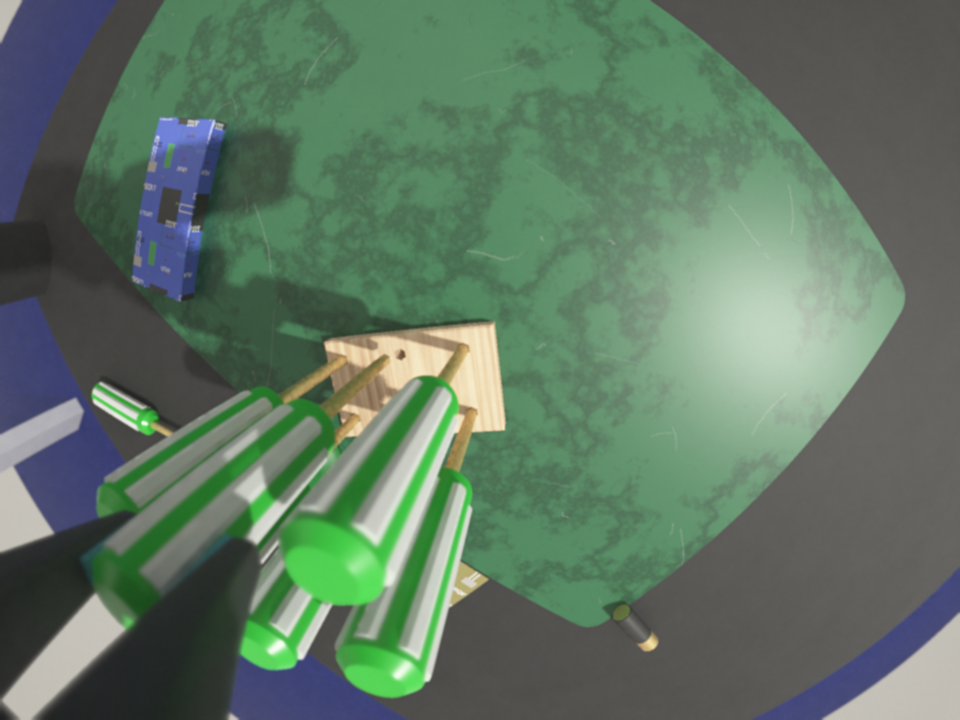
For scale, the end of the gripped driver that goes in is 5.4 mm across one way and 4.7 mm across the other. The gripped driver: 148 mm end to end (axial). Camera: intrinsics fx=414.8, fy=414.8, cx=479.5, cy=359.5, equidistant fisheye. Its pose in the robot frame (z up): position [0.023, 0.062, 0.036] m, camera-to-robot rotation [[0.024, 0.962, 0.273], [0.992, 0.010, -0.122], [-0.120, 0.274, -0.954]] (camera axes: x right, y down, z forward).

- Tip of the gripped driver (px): [385, 359]
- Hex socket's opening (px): [400, 354]
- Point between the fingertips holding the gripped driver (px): [186, 537]
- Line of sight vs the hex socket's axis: 23°
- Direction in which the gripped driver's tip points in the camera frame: [0.10, -0.27, 0.96]
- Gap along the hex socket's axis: 14.4 mm
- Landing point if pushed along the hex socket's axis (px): [395, 351]
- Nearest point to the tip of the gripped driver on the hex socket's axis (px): [390, 363]

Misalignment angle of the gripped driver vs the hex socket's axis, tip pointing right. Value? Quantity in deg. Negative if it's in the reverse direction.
-1

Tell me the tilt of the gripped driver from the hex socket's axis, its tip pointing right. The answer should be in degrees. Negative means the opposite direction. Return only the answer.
-1

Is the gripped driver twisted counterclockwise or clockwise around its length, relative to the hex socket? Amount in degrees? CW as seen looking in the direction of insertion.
Clockwise, 7°

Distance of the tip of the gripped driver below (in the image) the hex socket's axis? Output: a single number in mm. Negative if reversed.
-1.7

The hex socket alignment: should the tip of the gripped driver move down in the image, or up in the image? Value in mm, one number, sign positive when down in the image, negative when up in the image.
+1.7

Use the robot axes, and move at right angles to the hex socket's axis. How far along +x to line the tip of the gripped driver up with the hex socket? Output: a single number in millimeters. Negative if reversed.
+1.7

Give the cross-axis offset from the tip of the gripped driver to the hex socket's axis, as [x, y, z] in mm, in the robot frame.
[1.7, 2.2, 0.0]

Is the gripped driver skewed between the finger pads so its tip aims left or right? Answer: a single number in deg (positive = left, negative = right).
-6

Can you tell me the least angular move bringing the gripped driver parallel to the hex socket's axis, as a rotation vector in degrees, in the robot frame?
[1, 0, 0]
